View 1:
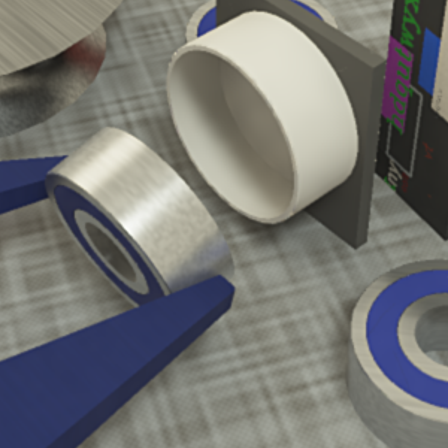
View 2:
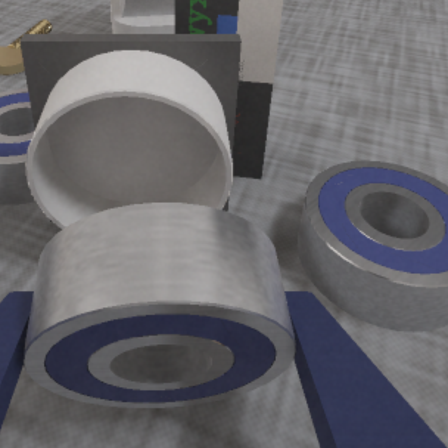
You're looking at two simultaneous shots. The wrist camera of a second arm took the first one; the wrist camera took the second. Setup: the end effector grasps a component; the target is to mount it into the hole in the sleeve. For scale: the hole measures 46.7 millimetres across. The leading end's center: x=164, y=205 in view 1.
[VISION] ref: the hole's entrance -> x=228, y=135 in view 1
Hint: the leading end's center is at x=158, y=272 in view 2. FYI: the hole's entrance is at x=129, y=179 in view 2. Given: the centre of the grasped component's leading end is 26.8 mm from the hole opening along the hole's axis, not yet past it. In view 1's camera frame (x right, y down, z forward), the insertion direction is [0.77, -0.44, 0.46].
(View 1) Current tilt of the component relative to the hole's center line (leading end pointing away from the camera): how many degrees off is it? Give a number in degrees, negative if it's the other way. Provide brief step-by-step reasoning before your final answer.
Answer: Leading end at x=164, y=205
10 mm back along its center line: x=132, y=233
If it were straight, that would be at x=130, y=226
The difference has a component of 2.1 px further from the camera
At about 1.67 px/mm, that's 2.1 / 1.67 = 1.3 mm
Its rear end leans asin(1.3 / 10) = 7° that way, so its leading end points nearer to the camera
=> -7
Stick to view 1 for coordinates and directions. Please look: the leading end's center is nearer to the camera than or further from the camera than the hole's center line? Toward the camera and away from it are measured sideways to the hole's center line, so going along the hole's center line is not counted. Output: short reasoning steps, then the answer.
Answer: View 1: leading end at x=164, y=205, hole at x=228, y=135
View 2: leading end at x=158, y=272, hole at x=129, y=179
Let g be the gap along the axis, d the offset away from view 1's camera, and s the offset downward in view 1
s ≈ 6.4 mm
In view 1 it looks 21.4 mm out along the axis: 0.87 g + 0.49 d - 0.01 s = 21.4
In view 2 it looks 7.6 mm across the axis (right is positive): -0.53 d + 0.85 s = 7.6
Solving: g = 27.0 mm, d = -4.1 mm
=> Nearer
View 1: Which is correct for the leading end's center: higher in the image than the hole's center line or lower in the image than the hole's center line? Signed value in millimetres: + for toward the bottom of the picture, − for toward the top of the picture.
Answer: 6.4
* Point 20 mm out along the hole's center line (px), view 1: x=166, y=173
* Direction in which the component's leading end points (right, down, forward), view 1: [0.72, -0.60, 0.35]
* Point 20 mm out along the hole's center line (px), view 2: x=122, y=243
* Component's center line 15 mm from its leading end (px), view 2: x=160, y=353
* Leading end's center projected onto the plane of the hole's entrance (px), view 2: x=161, y=182
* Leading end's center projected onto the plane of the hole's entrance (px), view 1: x=249, y=153
